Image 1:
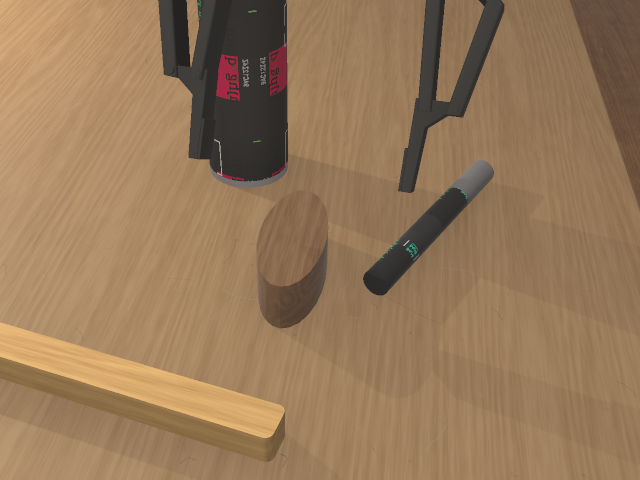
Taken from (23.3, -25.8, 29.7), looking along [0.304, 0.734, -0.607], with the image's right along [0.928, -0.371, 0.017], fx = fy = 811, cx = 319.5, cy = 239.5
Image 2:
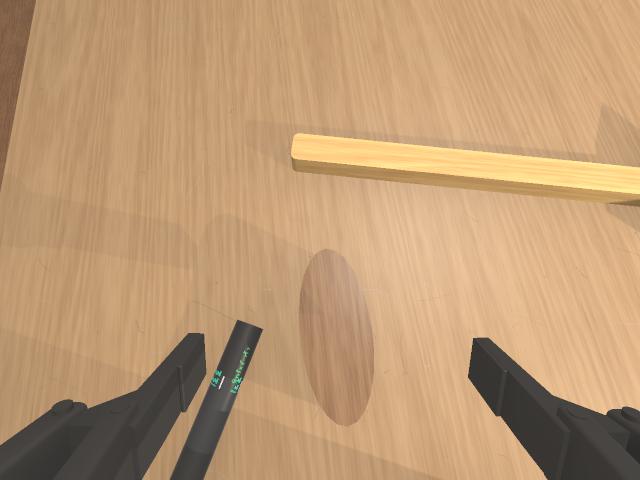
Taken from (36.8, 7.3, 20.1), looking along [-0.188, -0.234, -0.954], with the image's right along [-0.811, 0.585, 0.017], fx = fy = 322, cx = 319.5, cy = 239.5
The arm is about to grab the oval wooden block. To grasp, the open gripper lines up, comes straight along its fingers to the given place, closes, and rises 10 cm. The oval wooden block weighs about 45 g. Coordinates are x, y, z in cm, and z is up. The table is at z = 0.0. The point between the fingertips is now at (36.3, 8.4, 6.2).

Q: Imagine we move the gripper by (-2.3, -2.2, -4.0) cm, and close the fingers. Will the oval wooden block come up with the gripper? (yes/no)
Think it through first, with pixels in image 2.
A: Open fingertips: (245, 290) and (439, 293)
Their height above the table: 2.2 cm
Way in: clear.
The fingers overlap it by 1.4 cm from their tips.
Width at the pads: 3.6 cm
Once gripped, the pads press on it about 5° from head-on.
Weight: about 45 g
Center of mass: (334, 331)
The pads can hold that.
Answer: yes
